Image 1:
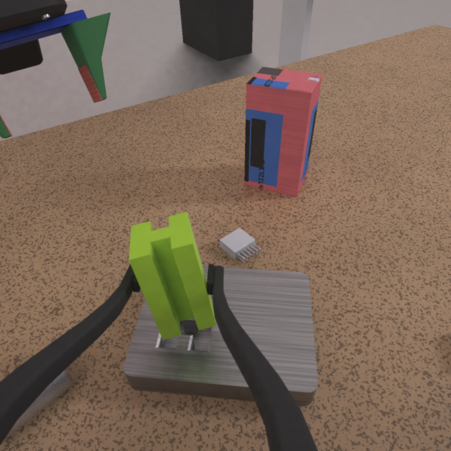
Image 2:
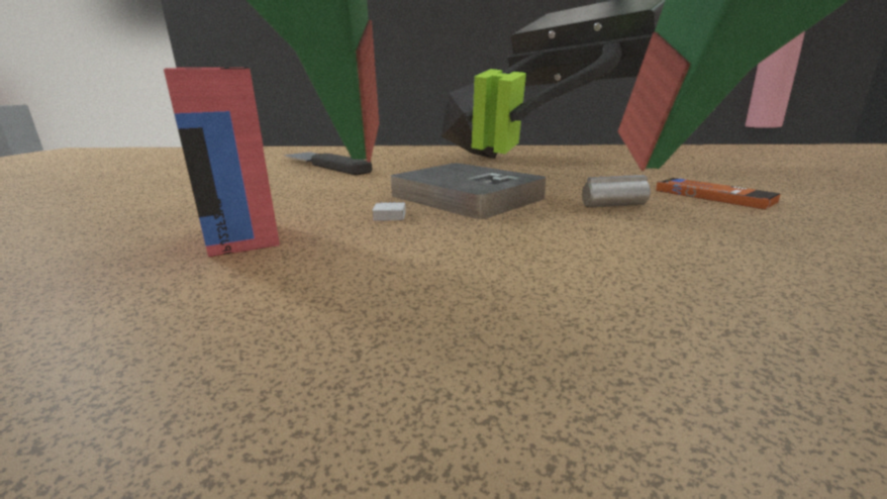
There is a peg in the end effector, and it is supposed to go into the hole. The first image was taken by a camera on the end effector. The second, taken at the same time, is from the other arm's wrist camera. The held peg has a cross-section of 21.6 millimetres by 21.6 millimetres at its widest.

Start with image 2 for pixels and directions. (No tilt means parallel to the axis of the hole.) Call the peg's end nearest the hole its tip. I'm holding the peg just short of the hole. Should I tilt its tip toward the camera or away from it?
Toward the camera.
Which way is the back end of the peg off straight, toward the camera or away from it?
Toward the camera, by 13°.
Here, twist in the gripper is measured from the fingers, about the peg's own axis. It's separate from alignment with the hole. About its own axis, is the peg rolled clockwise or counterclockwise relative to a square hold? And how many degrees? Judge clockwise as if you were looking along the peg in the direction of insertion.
counterclockwise, 11°
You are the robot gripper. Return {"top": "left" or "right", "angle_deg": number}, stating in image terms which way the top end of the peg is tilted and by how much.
{"top": "right", "angle_deg": 3}
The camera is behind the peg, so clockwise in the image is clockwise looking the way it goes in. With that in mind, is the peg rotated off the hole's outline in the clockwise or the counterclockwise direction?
It's rotated off in the counterclockwise direction.
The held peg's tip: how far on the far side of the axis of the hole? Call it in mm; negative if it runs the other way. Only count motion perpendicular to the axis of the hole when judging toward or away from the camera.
6.1
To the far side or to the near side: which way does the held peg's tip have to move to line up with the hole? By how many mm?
near side, 6.1 mm
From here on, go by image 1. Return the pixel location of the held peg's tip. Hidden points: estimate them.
(187, 313)
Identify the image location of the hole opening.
(187, 325)
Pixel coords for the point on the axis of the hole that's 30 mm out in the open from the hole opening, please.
(180, 285)
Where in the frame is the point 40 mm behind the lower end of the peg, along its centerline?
(160, 235)
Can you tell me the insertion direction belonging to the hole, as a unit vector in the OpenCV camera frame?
[0.02, 0.74, 0.68]
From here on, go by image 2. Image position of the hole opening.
(492, 178)
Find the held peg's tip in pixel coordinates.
(495, 145)
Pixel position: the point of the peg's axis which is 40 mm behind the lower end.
(500, 76)
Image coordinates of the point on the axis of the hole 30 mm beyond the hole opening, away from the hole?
(493, 127)
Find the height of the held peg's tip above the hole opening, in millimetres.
19.2 mm
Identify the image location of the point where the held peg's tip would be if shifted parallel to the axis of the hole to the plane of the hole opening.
(494, 176)
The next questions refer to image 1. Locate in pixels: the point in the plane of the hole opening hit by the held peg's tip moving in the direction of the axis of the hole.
(191, 337)
